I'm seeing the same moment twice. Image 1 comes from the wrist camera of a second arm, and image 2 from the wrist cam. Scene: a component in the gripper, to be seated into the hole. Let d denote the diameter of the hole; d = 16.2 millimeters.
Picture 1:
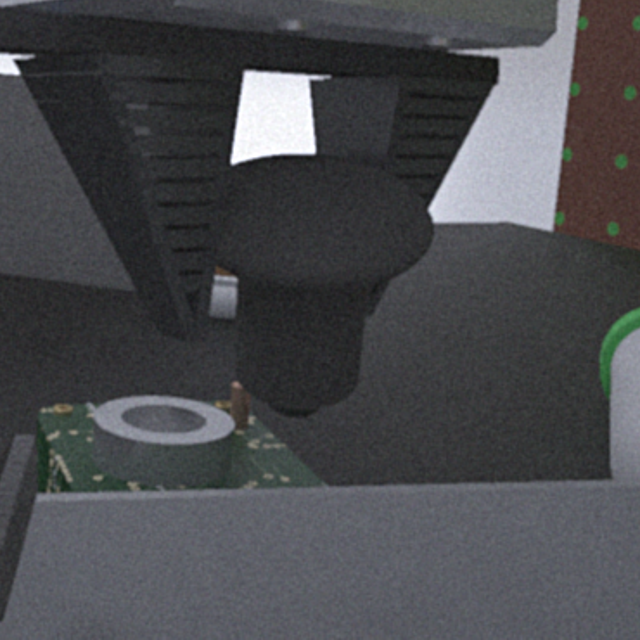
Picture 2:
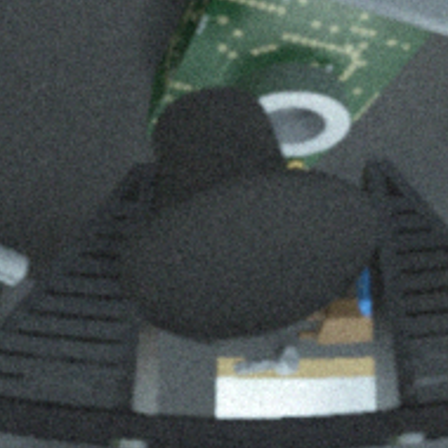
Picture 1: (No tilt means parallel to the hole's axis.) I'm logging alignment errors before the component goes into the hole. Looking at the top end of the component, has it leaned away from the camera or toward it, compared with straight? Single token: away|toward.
toward

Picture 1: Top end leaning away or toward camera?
toward

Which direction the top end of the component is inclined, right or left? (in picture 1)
It is inclined to the left.

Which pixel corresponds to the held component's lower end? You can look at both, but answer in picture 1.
(293, 401)

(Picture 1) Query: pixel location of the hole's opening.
(163, 418)

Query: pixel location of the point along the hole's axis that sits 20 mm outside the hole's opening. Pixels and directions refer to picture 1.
(171, 314)

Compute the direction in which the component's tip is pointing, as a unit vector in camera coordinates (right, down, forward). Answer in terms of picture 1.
[0.00, 0.89, 0.45]

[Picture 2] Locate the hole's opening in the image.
(290, 126)

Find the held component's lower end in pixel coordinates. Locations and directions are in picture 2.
(203, 108)

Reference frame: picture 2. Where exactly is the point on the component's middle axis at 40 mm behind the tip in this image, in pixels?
(255, 271)

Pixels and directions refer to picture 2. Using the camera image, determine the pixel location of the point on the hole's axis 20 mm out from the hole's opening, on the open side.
(294, 207)

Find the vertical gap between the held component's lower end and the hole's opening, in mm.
5 mm

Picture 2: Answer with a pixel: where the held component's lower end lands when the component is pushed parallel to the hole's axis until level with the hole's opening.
(204, 87)

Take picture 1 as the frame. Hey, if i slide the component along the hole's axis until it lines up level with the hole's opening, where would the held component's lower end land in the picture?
(291, 429)

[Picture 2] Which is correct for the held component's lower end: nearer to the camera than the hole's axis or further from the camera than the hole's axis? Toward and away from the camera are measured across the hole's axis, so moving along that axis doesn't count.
nearer

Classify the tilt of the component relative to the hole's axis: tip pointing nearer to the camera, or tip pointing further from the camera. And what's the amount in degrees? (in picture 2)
further, 13 deg

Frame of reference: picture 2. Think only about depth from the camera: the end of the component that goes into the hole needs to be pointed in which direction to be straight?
Toward the camera

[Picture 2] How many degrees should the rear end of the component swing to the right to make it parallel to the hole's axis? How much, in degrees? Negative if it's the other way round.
-14
